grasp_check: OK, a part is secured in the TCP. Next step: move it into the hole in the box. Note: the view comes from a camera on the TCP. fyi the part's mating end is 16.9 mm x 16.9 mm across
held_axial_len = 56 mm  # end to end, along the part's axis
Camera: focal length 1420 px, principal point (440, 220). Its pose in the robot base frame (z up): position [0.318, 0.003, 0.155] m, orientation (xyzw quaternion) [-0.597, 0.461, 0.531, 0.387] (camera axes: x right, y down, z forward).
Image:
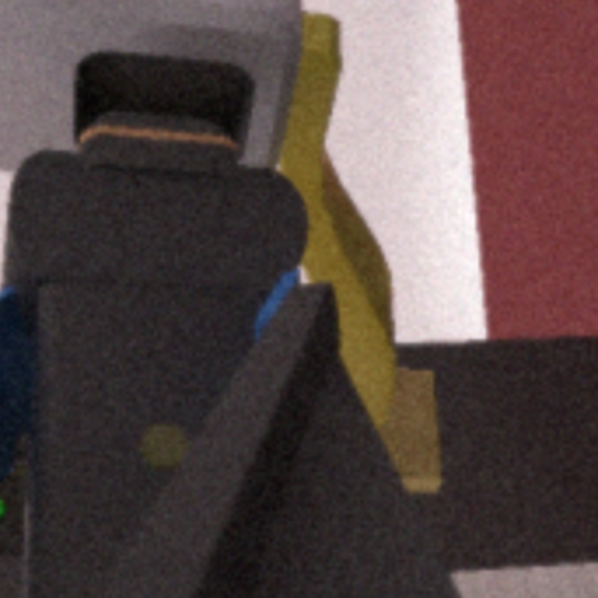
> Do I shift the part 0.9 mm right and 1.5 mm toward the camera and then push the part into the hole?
Not yet. Swing the part's tail end 4° left, pivoting on its tip. Twist it 4° counterclockwise, as seen from its tail end. Then make that move, and push it straight in.
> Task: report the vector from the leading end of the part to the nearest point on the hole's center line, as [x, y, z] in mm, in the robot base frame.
[1.0, -0.9, -1.1]
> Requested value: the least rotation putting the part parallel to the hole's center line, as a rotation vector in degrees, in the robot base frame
[-3, 2, 1]
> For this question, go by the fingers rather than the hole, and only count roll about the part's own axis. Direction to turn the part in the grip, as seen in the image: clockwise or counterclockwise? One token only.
counterclockwise
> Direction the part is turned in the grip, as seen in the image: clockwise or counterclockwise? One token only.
clockwise
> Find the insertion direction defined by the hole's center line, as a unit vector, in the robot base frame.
[0.62, 0.78, -0.04]
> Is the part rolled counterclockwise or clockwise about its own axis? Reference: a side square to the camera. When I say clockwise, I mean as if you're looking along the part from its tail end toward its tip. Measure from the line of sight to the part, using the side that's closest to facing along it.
clockwise
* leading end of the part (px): (152, 150)
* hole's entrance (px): (163, 114)
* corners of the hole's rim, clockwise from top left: (84, 53), (250, 70), (234, 168), (81, 154)
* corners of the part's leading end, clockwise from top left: (100, 109), (218, 120), (200, 187), (88, 179)
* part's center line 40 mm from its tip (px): (155, 470)
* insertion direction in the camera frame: [-0.06, -0.82, 0.58]
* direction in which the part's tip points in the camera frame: [-0.12, -0.82, 0.56]
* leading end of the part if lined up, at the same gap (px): (161, 143)
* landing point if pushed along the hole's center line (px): (154, 121)
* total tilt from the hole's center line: 4°
